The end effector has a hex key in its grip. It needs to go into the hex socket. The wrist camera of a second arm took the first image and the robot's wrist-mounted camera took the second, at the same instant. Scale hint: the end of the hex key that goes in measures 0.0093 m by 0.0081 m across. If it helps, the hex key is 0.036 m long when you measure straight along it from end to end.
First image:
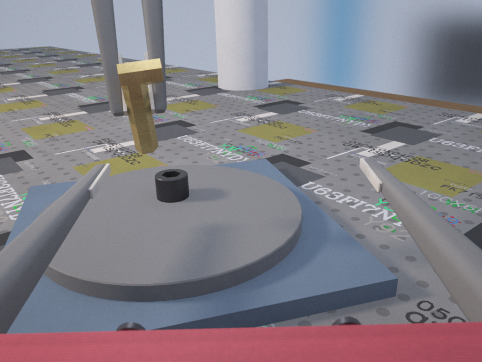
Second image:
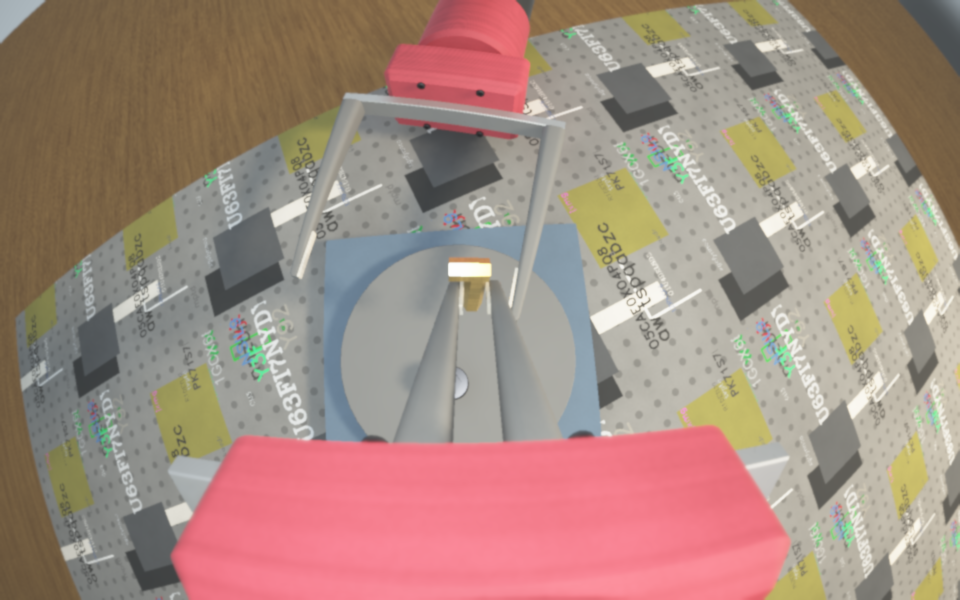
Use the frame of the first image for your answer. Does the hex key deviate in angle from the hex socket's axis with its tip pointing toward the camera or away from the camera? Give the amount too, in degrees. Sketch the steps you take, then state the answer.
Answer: If it were straight, the hex key would be seen about 73° from end-on
It's seen about 63° from end-on
Its back end leans 73 - 63 = 10° toward the camera, so its tip points away from the camera
So: 10° away
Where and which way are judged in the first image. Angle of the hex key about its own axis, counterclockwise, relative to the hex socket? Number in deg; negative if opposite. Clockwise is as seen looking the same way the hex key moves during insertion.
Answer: -3
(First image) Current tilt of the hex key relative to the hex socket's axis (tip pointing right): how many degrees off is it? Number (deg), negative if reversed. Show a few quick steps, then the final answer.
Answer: Tip at (147, 149)
30 mm back along its center line: (132, 79)
If it were straight, that would be at (139, 75)
The difference has a component of 6.7 px left
At about 2.68 px/mm, that's 6.7 / 2.68 = 2.5 mm
Its back end leans asin(2.5 / 30) = 5° that way, so its tip points right
So: 5
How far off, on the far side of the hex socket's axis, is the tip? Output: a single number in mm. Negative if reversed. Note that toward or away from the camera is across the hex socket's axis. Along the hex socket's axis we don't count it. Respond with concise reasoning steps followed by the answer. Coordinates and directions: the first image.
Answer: Tip at (147, 149), hex socket at (171, 174)
Gap along the axis ≈ 24.4 mm
Pushed straight in, it lands at (153, 203)
Its miss has a component of 27.1 px toward the camera
Scale that way ≈ 0.79 px/mm
Offset = 27.1 / 0.79 = 34.3 mm
So: -34.3
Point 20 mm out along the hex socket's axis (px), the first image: (167, 136)
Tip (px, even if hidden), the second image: (471, 303)
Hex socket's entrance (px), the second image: (451, 382)
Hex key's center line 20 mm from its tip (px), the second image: (474, 283)
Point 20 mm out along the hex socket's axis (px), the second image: (448, 379)
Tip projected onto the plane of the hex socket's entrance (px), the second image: (471, 315)
